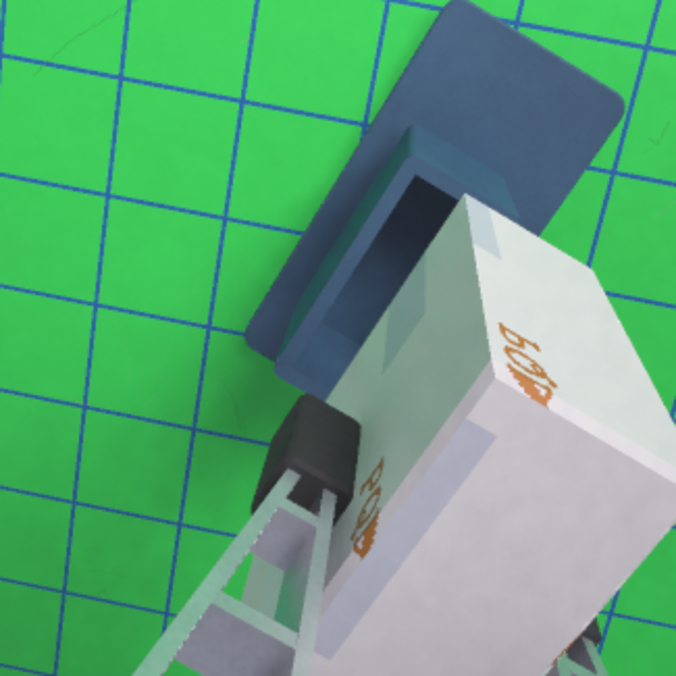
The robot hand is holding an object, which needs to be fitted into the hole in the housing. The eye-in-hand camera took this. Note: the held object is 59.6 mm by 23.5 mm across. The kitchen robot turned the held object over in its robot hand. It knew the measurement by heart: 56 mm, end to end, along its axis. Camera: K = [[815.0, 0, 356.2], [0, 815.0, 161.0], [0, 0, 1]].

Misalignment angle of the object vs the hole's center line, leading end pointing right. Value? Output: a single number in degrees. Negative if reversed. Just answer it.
1
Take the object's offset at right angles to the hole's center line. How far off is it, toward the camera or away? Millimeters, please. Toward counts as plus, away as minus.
+15.4 mm
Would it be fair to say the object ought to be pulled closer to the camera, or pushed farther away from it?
pushed
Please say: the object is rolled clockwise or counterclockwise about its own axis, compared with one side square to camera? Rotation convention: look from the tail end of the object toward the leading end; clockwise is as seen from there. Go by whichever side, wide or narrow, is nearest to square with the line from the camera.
Clockwise
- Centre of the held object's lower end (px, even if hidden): (427,373)
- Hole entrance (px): (393,299)
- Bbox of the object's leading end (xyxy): [286, 199, 582, 528]
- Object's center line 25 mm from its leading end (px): (427,464)
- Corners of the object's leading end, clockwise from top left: (466,199), (582,269), (391,528), (286,468)
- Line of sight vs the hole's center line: 23°
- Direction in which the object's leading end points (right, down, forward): [0.08, -0.24, 0.97]
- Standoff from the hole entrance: 66.6 mm
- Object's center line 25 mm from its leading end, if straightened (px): (429,462)
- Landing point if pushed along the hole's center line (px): (423,242)
